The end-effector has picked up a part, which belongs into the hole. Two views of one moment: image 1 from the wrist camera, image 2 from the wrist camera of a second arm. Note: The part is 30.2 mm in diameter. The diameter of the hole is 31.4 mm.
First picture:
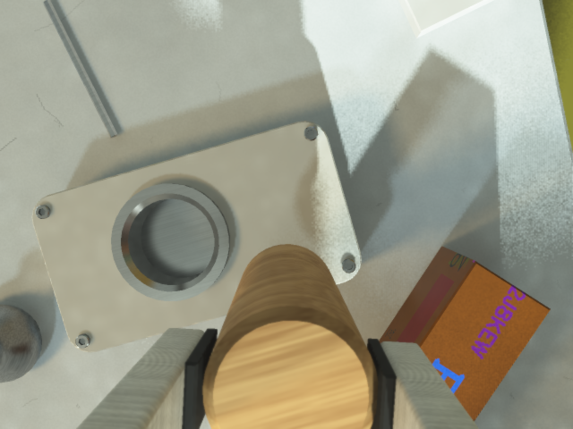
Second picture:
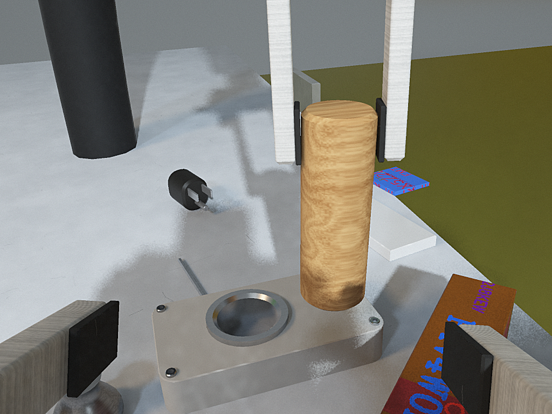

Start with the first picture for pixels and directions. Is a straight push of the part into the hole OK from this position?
No. Move the part 42.3 mm left and 13.1 mm up in the image. Then push it straight in.
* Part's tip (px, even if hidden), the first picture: [286, 289]
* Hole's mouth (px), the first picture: [169, 242]
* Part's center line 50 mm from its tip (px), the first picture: [288, 332]
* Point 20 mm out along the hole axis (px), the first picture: [155, 249]
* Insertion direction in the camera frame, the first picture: [0.03, -0.05, 1.00]
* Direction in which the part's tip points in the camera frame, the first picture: [-0.01, -0.07, 1.00]
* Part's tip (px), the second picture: [332, 293]
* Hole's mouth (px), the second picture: [246, 313]
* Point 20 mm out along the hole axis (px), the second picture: [243, 280]
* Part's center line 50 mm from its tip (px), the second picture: [335, 198]
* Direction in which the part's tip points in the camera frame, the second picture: [0.02, 0.89, 0.46]
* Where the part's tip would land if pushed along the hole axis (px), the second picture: [332, 325]
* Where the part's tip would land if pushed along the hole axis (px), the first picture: [288, 279]
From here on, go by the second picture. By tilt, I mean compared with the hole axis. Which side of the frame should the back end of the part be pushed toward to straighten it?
Left
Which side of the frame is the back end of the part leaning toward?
Right
